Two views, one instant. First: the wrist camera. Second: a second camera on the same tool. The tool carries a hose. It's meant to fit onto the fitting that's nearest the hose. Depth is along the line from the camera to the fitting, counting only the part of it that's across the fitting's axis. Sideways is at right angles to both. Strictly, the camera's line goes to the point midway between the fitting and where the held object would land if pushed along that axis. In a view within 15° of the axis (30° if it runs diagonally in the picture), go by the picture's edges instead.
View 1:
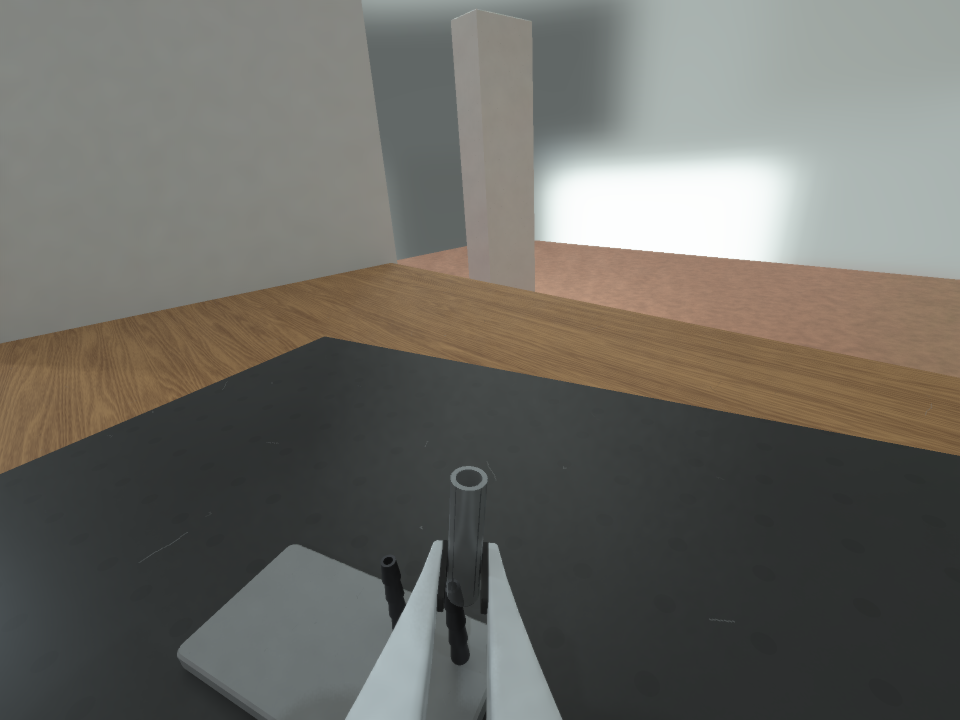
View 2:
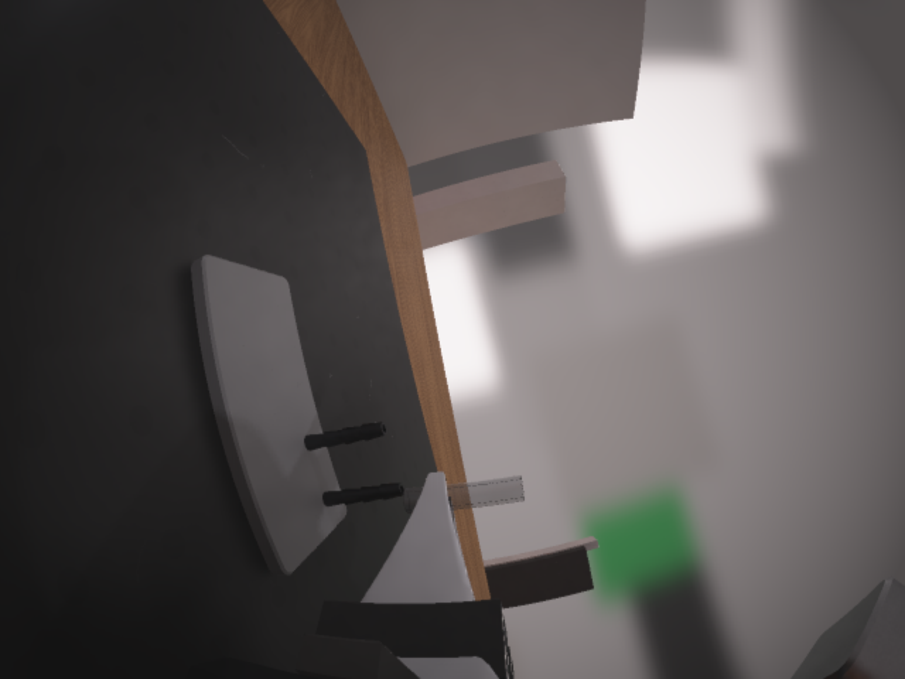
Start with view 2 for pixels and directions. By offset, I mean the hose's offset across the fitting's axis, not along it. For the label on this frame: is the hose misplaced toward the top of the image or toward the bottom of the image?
Bottom
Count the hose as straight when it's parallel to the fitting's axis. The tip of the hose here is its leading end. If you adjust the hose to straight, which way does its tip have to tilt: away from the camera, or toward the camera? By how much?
Away from the camera, 4 degrees
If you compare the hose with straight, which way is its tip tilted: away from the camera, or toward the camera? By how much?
Toward the camera, 4 degrees
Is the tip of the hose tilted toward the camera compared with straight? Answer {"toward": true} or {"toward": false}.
{"toward": true}
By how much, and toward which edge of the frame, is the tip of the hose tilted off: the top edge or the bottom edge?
5° toward the top edge
